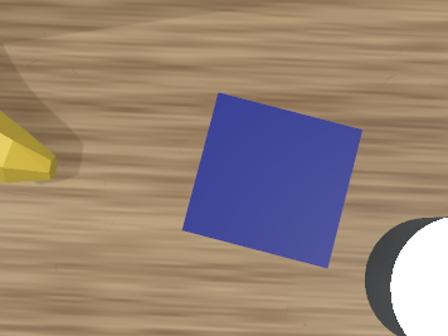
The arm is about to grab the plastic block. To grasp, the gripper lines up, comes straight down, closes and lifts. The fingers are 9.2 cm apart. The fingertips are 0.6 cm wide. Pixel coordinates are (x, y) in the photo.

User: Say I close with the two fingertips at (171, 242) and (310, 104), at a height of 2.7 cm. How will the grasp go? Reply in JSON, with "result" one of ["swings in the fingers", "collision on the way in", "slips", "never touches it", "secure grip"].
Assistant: {"result": "secure grip"}
